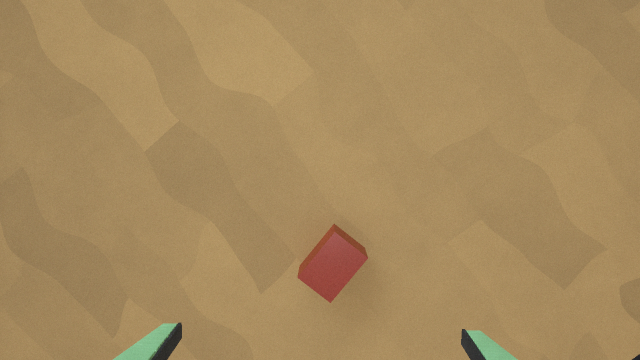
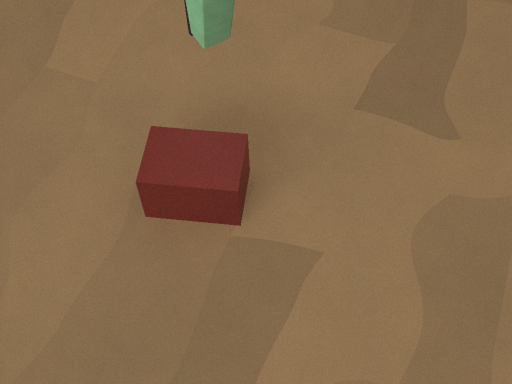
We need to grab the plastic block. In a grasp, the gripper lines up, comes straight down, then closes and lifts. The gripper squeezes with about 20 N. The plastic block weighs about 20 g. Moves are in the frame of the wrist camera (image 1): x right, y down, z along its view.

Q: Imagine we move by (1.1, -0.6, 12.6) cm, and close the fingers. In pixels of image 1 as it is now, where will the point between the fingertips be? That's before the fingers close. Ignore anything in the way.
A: (338, 254)

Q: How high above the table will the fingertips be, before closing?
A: 1.0 cm

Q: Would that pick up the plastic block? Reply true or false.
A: true

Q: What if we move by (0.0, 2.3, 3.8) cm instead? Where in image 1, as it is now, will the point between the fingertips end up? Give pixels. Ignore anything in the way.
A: (320, 355)

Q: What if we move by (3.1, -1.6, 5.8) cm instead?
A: (383, 259)
